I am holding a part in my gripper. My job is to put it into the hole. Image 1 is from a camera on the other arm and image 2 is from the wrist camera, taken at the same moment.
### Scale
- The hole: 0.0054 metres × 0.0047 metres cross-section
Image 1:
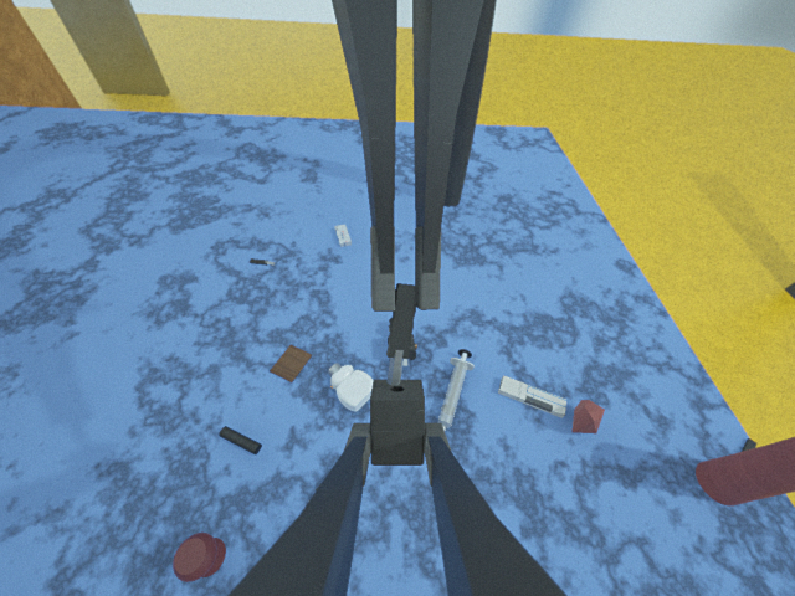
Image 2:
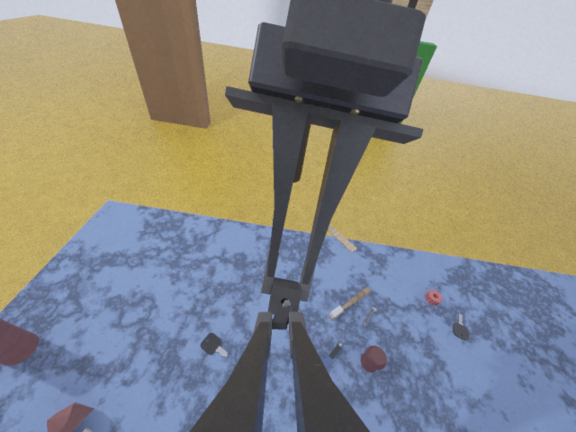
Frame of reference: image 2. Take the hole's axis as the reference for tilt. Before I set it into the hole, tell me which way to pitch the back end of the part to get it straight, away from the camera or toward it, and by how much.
Away from the camera by 2.3°

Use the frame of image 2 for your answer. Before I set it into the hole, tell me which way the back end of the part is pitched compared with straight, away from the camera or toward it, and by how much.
Toward the camera by 2.3°

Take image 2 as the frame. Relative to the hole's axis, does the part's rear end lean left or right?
left

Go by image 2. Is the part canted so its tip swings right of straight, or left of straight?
Right

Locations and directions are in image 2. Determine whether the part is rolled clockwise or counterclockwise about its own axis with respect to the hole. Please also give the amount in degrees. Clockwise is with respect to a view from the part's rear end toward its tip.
Unclear from this view: somewhere between 12.0° clockwise and 18.0° counterclockwise. A closer look or another angle would help.

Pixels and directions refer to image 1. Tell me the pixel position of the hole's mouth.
(397, 389)

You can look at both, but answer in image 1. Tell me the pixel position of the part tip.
(393, 383)

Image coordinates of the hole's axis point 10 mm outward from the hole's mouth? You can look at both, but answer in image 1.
(397, 362)

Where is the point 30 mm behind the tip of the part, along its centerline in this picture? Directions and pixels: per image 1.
(405, 302)

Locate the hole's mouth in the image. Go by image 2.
(284, 302)

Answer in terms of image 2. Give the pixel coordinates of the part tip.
(287, 303)

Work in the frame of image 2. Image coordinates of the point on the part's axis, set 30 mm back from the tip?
(280, 321)

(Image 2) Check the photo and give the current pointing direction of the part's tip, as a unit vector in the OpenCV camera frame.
[0.10, 0.07, 0.99]

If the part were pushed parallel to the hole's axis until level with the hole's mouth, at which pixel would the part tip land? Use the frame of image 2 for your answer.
(287, 302)

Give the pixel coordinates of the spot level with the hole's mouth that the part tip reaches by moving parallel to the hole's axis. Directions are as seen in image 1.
(393, 389)
